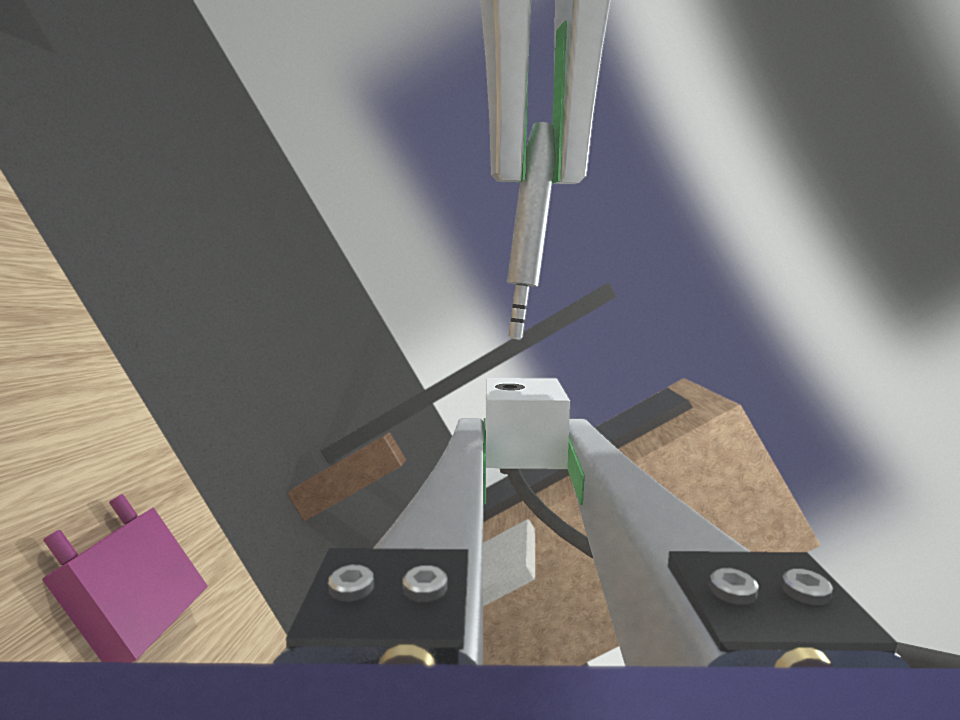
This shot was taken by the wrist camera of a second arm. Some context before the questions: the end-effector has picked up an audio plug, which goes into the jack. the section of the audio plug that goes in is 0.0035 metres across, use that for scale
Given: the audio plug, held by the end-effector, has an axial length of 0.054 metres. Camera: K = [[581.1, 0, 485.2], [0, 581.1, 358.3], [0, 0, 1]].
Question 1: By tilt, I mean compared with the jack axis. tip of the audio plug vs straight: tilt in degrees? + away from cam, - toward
-8°
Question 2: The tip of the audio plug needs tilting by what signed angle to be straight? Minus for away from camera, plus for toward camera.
-8°
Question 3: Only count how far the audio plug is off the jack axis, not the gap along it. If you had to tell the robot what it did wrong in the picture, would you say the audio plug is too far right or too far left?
I'd say it's too far right.
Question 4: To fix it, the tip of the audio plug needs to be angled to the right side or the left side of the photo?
It needs to be angled to the right side.
